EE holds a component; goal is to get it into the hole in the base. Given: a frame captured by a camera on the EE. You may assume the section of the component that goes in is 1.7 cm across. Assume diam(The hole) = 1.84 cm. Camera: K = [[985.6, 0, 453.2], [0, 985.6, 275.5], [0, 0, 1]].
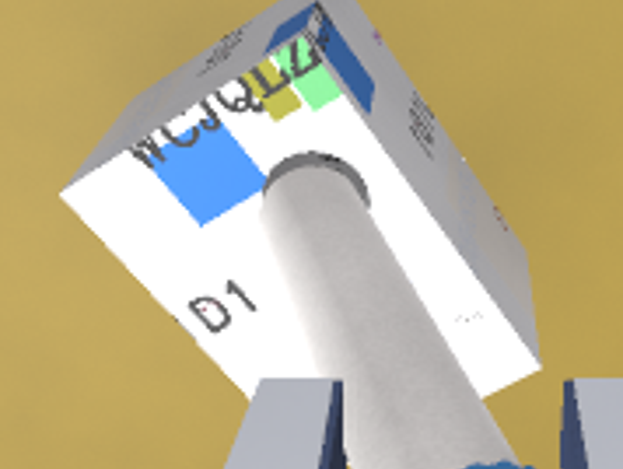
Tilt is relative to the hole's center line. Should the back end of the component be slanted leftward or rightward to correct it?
It should be slanted leftward.

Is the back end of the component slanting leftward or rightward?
It slants rightward.

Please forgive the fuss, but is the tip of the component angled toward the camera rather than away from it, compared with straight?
No

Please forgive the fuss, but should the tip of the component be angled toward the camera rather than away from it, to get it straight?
Yes
